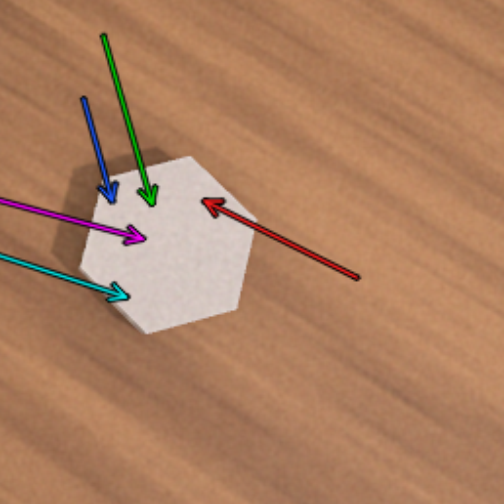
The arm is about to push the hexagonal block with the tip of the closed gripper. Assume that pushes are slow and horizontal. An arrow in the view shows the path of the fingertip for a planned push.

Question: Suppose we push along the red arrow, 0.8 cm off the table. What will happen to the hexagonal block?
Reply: It slides, and turns counterclockwise by about 30° (seen from above).
